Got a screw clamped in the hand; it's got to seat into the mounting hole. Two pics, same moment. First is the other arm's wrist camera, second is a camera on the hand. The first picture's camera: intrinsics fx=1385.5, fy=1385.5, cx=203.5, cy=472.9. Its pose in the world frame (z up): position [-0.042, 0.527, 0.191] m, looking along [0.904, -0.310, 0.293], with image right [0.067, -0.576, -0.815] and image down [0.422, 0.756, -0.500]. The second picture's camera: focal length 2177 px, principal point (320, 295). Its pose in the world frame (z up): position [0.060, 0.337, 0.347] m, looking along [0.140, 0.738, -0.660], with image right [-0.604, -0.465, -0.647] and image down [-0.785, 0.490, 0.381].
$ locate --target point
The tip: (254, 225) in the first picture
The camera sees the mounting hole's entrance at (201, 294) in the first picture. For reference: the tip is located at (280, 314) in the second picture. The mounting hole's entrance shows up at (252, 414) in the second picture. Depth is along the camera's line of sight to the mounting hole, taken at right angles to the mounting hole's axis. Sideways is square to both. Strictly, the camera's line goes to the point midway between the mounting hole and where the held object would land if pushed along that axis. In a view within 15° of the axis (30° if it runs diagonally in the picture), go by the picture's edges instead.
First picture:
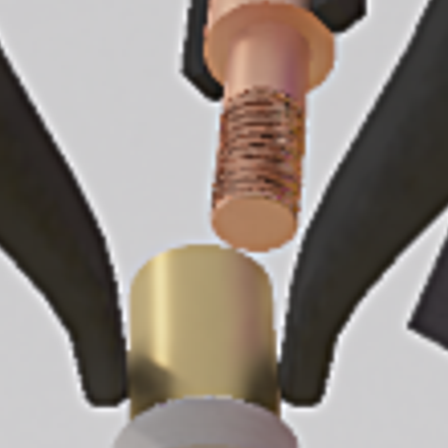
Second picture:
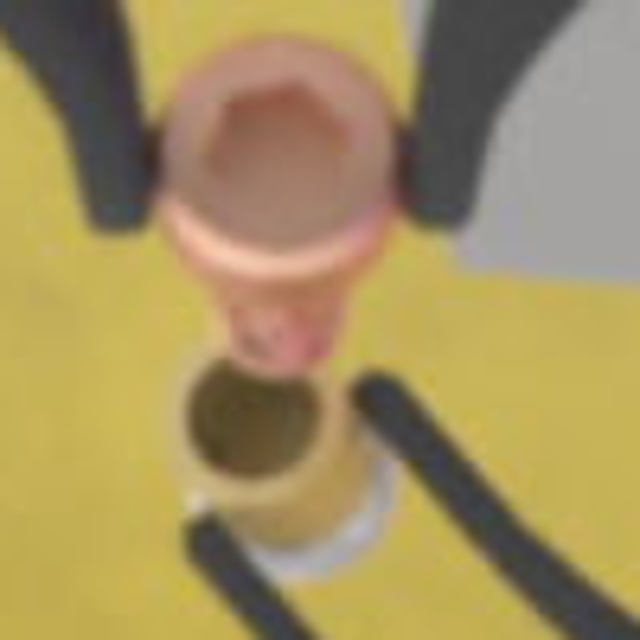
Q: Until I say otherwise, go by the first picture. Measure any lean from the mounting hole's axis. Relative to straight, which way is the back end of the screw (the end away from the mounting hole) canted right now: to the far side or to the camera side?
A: Camera side
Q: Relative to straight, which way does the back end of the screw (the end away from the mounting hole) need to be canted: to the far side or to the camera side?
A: Far side
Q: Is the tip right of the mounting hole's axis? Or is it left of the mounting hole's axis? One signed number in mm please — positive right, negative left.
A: 5.9
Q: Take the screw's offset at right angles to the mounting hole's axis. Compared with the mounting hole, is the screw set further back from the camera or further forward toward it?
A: Further back
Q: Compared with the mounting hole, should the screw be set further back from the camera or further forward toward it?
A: Further forward
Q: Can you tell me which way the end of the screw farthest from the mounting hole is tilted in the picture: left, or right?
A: Right
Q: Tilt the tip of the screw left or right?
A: Right
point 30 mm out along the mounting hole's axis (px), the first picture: (196, 100)
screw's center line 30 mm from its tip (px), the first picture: (271, 30)
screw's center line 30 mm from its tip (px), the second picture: (278, 168)
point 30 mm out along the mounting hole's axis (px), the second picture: (182, 303)
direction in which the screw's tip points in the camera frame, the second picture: [-0.01, 0.30, 0.95]
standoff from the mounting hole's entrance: 11.0 mm
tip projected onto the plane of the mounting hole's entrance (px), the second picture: (299, 353)
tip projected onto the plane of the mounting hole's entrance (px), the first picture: (258, 301)
